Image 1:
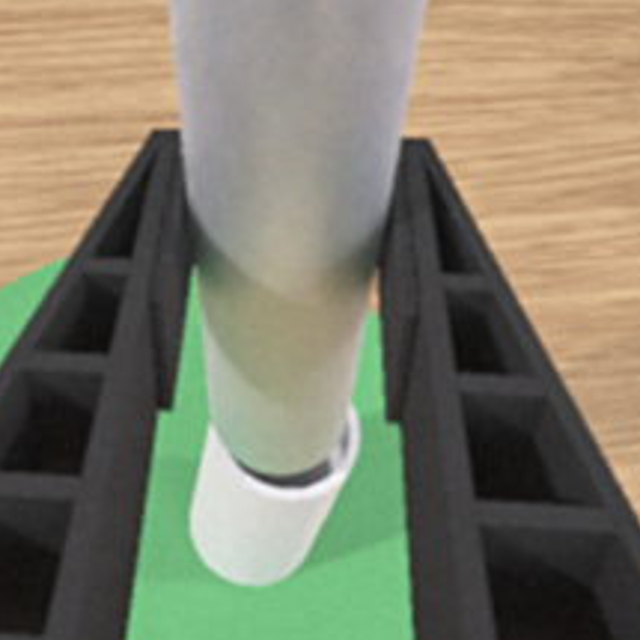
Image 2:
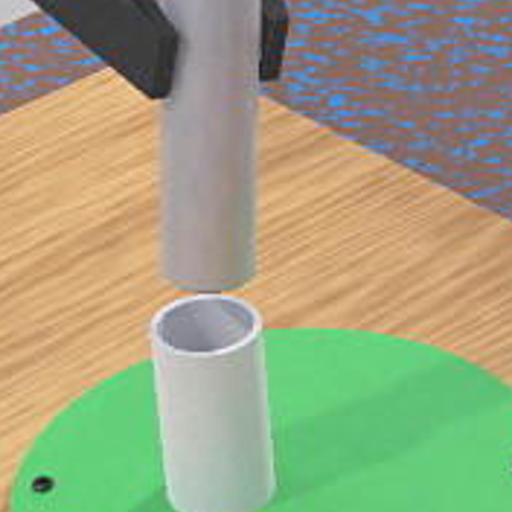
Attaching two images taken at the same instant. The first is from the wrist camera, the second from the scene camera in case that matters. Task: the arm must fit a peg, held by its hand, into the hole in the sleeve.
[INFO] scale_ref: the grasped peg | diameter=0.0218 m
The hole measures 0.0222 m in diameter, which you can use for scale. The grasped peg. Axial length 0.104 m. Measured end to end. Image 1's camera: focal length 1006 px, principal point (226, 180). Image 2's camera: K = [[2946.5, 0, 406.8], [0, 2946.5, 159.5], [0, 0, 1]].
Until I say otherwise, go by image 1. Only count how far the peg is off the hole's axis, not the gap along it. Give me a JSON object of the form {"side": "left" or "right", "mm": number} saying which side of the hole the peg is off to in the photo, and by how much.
{"side": "left", "mm": 2.0}

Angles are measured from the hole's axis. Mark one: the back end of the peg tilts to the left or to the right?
left

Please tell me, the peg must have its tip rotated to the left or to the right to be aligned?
To the left.

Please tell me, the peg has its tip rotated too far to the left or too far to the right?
Too far to the right.

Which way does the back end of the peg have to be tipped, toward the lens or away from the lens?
Away from the lens

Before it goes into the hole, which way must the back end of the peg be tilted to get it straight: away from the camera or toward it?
The back end must be tilted 5.8° away from the camera.

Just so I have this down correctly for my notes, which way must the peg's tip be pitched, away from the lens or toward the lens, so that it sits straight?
Toward

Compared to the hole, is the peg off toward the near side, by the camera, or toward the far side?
Toward the near side, 3.2 mm.
